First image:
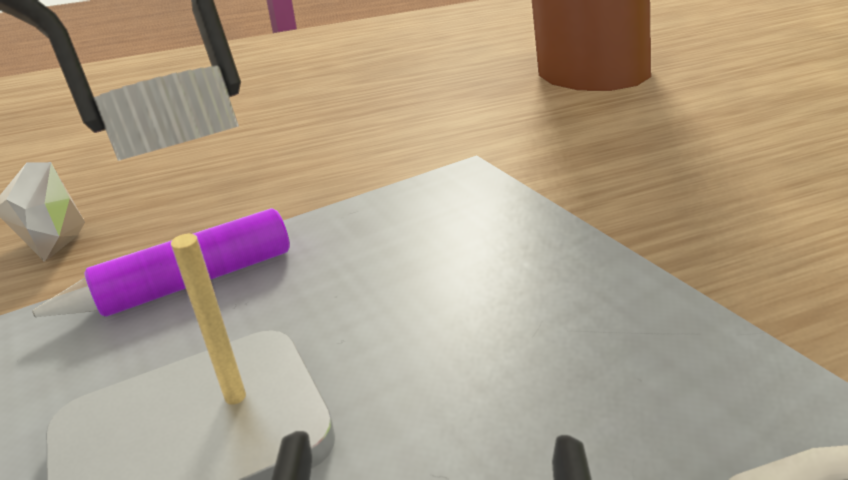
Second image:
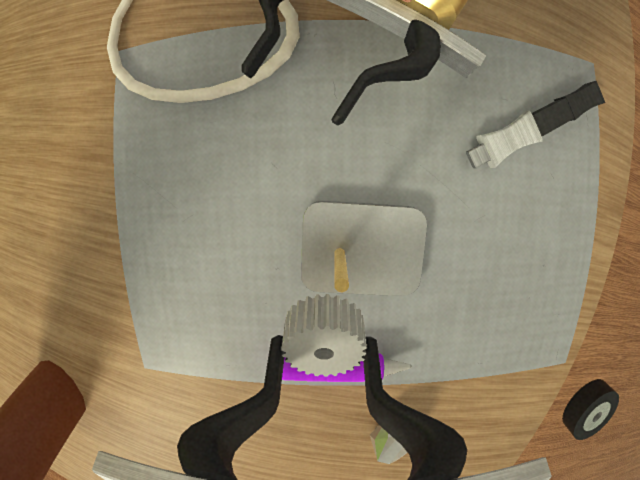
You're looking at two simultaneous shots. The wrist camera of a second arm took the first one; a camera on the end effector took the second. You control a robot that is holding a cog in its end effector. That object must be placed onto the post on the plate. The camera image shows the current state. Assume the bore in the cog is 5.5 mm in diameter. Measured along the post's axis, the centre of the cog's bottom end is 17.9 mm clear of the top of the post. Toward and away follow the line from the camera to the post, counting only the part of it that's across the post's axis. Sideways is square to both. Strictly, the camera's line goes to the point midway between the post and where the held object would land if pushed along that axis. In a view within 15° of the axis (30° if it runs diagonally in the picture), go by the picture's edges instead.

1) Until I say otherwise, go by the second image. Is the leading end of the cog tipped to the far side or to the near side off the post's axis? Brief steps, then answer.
Leading end at (324, 322)
10 mm back along its center line: (324, 348)
If it were straight, that would be at (323, 338)
The difference has a component of 11.5 px to the far side
At about 3.12 px/mm, that's 11.5 / 3.12 = 3.7 mm
Its back end leans asin(3.7 / 10) = 22° that way, so its leading end points to the near side
Answer: near side

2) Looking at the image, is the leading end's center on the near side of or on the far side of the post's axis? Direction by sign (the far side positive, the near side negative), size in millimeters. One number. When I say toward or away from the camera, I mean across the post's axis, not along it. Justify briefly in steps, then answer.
The second image: leading end at (324, 322), post at (341, 285)
The first image: leading end at (180, 143), post at (183, 240)
Let g be the gap along the axis, d the offset away from the second image's camera, and s the offset to the right in the second image
s ≈ -5.4 mm
In the second image it looks 10.7 mm out along the axis: 0.34 g + 0.94 d + 0.07 s = 10.7
In the first image it looks 18.4 mm out along the axis: 0.87 g + 0.49 d - 0.04 s = 18.4
Solving: g = 17.9 mm, d = 5.3 mm
Answer: 5.3
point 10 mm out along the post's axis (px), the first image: (169, 197)
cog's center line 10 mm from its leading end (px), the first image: (161, 92)
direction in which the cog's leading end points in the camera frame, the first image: [0.26, 0.93, 0.25]
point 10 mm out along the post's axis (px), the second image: (342, 296)
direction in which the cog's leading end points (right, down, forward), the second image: [0.02, -0.55, 0.84]
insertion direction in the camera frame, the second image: [0.04, -0.20, 0.98]
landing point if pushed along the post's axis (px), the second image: (326, 299)
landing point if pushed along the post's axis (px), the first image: (203, 220)
